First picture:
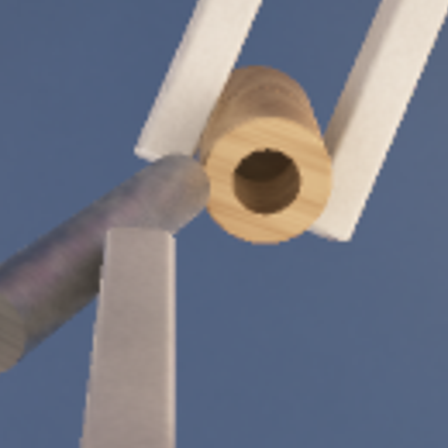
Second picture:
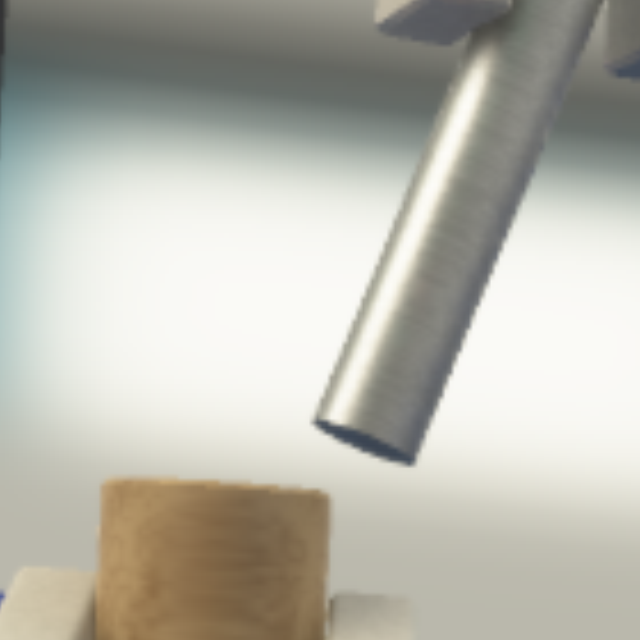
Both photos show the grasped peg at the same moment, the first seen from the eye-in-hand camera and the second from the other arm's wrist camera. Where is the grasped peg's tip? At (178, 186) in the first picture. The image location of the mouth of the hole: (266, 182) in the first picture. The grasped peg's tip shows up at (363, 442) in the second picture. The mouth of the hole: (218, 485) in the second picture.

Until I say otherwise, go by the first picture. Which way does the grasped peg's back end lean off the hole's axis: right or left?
left

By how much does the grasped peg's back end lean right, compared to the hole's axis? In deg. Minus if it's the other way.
-19

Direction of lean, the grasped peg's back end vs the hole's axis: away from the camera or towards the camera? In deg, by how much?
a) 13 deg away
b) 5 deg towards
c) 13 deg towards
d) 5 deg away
b

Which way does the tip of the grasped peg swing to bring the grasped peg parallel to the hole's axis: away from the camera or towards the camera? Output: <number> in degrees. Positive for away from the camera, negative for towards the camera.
-5

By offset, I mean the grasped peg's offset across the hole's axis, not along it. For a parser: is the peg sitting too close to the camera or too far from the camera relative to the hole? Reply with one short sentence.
It is too close to the camera.
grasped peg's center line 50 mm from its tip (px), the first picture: (6, 313)
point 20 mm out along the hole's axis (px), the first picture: (277, 234)
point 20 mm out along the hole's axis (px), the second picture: (231, 217)
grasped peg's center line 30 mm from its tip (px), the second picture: (507, 92)
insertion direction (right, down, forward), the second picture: [-0.06, 1.00, 0.05]
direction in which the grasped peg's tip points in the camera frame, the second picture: [-0.37, 0.93, -0.06]
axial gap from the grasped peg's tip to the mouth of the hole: 4.2 mm
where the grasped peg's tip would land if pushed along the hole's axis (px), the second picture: (360, 496)
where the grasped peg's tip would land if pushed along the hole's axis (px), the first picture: (177, 176)

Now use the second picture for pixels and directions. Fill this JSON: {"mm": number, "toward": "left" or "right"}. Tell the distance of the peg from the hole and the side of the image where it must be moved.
{"mm": 10.9, "toward": "left"}

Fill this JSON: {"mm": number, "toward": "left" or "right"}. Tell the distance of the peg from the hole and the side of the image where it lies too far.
{"mm": 10.9, "toward": "right"}
